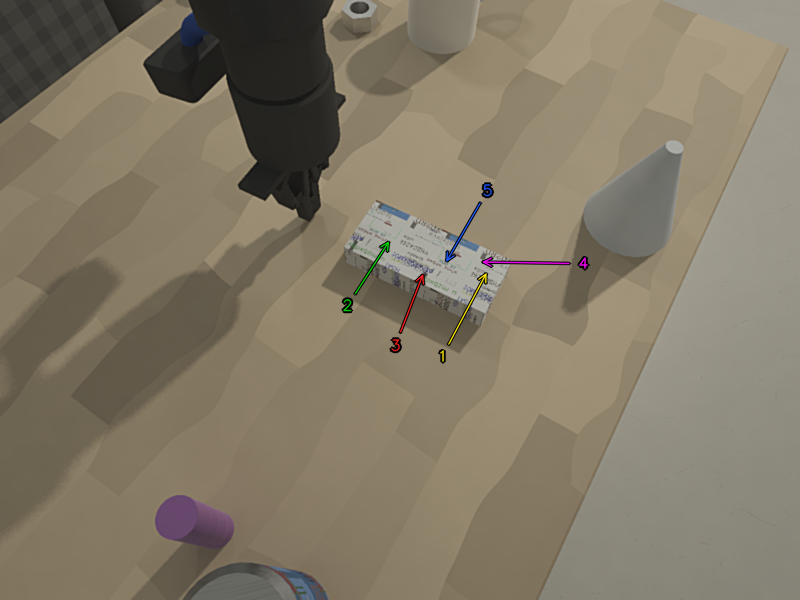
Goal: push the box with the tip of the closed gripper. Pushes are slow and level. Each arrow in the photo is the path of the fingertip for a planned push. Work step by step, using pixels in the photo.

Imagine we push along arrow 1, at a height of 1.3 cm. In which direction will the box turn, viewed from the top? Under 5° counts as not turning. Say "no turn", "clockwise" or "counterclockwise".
Center of mass: [426, 261]
Path: [448, 344] to [485, 274]
Looking along the push, its line passes 4.6 cm right of the center of mass.
Pushing on the right turns it counterclockwise.
Answer: counterclockwise
